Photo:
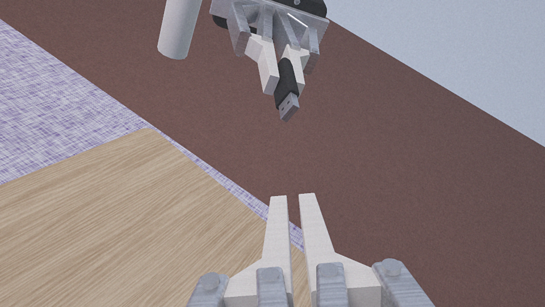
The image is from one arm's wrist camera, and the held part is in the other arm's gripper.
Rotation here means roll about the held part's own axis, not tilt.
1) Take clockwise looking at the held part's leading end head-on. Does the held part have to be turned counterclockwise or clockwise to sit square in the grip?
counterclockwise
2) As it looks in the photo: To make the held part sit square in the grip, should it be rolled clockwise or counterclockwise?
counterclockwise
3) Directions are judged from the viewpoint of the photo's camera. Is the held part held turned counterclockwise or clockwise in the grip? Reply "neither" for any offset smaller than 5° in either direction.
clockwise
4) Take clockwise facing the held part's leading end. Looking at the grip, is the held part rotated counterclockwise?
no
